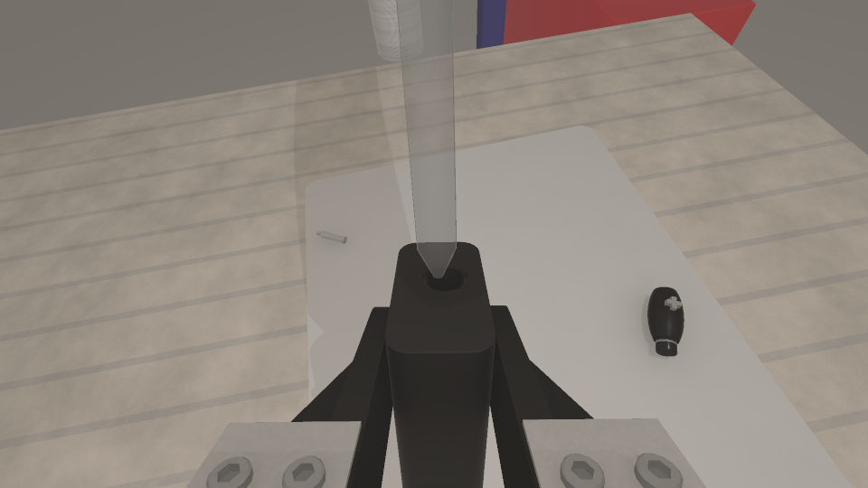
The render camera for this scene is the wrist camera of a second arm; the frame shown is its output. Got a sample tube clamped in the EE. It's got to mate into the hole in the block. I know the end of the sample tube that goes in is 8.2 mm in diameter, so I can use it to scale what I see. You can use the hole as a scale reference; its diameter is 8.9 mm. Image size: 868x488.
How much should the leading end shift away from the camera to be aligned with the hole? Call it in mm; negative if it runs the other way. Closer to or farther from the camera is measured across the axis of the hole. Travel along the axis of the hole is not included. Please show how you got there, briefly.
Leading end at x=438, y=275, hole at x=445, y=277
Gap along the axis ≈ 0.8 mm
Pushed straight in, it lands at x=438, y=278
Its miss has a component of 1.7 px nearer to the camera
Scale that way ≈ 2.68 px/mm
Offset = 1.7 / 2.68 = 0.6 mm
Final answer: 0.6
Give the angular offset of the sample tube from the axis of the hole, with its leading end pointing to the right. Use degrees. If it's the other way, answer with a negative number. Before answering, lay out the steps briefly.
Leading end at x=438, y=275
30 mm back along its center line: x=431, y=134
If it were straight, that would be at x=435, y=133
The difference has a component of 4.6 px to the left
At about 5.79 px/mm, that's 4.6 / 5.79 = 0.8 mm
Its rear end leans asin(0.8 / 30) = 2° that way, so its leading end points to the right
Final answer: 2
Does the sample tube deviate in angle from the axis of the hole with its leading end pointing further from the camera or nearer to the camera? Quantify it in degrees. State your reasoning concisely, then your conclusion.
If it were straight, the sample tube would be seen about 55° from end-on
It's seen about 54° from end-on
Its rear end leans 55 - 54 = 1° nearer to the camera, so its leading end points further from the camera
Final answer: 1° further
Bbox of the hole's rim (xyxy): [424, 265, 465, 289]
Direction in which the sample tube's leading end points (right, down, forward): [0.05, 0.85, 0.52]
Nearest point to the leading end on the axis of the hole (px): x=445, y=273
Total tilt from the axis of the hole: 2°
